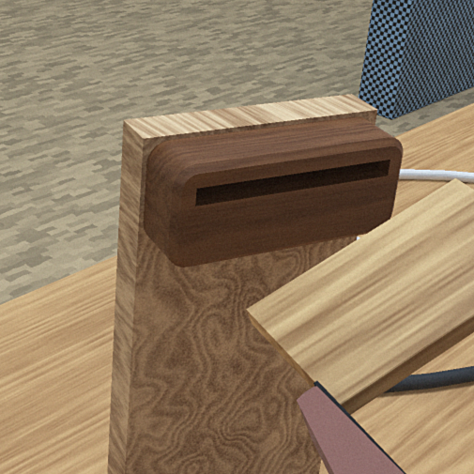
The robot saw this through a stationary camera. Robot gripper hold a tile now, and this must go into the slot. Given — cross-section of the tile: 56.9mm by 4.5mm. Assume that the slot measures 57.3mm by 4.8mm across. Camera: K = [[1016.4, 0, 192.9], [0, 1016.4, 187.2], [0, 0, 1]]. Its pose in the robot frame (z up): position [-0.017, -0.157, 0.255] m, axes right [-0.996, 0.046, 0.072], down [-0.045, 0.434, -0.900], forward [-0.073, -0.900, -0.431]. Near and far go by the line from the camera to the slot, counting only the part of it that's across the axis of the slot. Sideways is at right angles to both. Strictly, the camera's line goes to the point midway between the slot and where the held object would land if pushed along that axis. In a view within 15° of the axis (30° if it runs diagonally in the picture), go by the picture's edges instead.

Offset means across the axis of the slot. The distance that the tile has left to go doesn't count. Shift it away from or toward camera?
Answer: Away
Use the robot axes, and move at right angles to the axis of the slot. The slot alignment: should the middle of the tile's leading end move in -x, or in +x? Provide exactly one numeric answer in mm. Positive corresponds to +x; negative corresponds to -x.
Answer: -6.2
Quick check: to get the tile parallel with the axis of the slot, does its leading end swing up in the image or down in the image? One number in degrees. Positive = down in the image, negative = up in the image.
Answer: 0
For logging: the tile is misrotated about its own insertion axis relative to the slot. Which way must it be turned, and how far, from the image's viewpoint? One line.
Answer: clockwise 25 degrees
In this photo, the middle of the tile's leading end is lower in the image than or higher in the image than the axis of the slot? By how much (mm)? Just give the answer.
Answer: Lower, 3.8 mm
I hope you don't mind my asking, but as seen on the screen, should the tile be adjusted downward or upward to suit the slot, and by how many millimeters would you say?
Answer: Upward, 3.8 mm
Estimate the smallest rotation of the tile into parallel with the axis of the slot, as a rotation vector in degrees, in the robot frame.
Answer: [0, 0, 0]
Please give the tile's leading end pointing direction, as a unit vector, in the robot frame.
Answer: [0.40, -0.92, 0.00]
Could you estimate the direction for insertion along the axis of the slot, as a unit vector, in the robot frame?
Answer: [0.40, -0.92, 0.00]
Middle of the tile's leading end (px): (355, 248)
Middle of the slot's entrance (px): (297, 181)
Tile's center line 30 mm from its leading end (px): (441, 319)
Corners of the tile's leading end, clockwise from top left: (245, 308), (455, 177), (458, 192), (251, 323)
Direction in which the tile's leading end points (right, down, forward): [-0.44, -0.42, 0.79]
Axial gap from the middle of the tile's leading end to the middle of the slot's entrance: 35.5 mm
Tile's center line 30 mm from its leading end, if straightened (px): (441, 319)
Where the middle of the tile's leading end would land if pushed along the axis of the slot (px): (274, 182)
